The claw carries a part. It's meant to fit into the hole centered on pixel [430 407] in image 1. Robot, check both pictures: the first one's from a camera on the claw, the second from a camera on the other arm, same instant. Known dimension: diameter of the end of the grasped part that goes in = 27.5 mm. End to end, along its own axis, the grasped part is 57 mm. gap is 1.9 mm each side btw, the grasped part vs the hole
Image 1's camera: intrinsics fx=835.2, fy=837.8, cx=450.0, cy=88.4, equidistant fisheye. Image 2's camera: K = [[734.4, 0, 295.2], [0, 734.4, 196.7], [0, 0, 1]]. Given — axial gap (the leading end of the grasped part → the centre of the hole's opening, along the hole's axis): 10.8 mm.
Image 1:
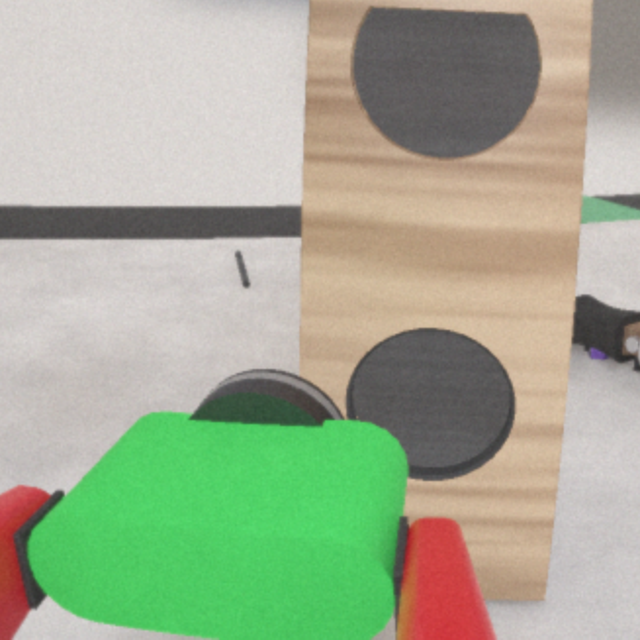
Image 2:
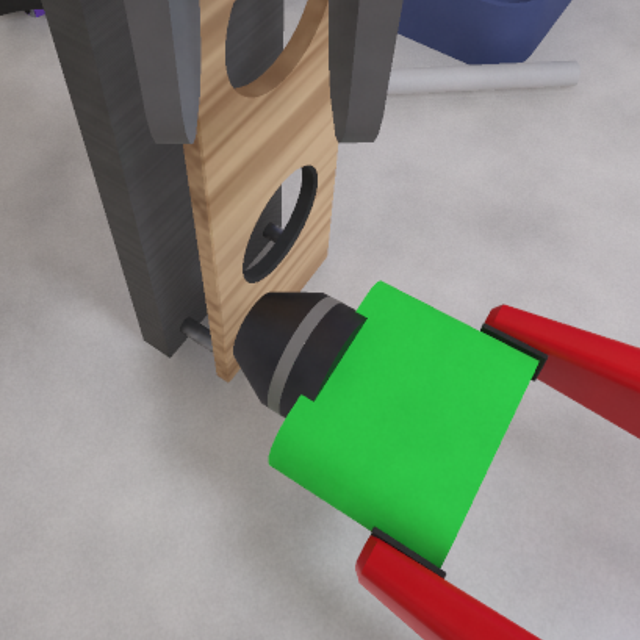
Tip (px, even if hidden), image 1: (283, 419)
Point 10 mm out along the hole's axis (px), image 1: (428, 429)
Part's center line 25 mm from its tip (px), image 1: (254, 478)
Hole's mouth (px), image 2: (282, 224)
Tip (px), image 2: (255, 325)
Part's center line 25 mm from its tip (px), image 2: (351, 380)
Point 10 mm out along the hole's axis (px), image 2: (315, 243)
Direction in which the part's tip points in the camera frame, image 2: [-0.84, -0.41, 0.35]
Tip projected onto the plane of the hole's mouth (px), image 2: (216, 301)
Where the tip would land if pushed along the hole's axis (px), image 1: (294, 397)
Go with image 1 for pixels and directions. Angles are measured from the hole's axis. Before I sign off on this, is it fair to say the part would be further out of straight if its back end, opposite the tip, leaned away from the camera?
No
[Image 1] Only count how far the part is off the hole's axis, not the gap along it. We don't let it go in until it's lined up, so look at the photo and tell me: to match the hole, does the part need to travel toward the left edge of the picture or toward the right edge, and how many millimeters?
Toward the right edge, 26 mm
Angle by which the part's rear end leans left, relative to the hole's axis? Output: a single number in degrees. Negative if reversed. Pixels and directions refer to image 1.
-1
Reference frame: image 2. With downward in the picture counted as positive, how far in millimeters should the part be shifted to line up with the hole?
-24 mm
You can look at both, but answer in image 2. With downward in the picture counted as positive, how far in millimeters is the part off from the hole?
+24 mm
